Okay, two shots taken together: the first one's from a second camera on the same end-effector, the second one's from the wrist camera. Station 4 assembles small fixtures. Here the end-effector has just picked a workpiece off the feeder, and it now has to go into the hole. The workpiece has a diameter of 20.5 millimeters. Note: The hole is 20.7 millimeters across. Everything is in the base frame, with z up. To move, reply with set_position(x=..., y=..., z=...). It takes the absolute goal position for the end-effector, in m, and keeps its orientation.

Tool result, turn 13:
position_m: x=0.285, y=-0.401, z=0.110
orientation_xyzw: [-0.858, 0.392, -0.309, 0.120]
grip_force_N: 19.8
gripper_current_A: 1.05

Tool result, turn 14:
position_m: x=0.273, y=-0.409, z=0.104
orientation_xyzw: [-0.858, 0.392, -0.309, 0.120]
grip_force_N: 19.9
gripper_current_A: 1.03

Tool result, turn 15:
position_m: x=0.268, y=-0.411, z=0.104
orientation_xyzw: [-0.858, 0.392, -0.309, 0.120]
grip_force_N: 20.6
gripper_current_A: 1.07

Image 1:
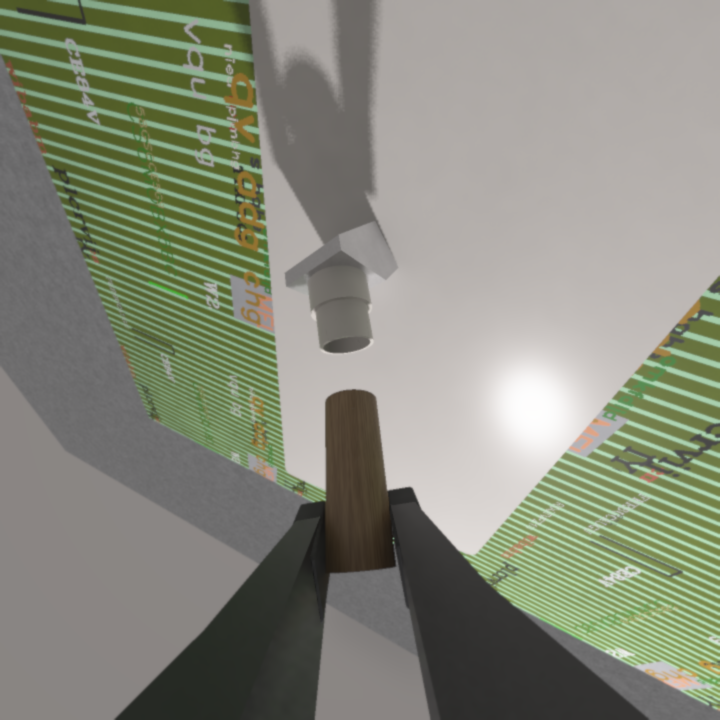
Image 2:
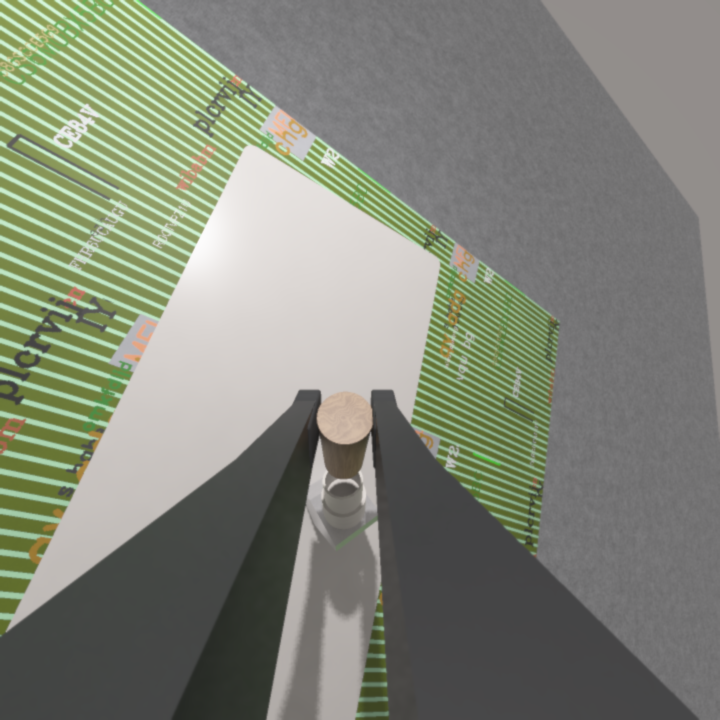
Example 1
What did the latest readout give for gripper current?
1.07 A

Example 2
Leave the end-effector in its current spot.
set_position(x=0.268, y=-0.411, z=0.104)

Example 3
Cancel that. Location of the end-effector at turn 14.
x=0.273, y=-0.409, z=0.104
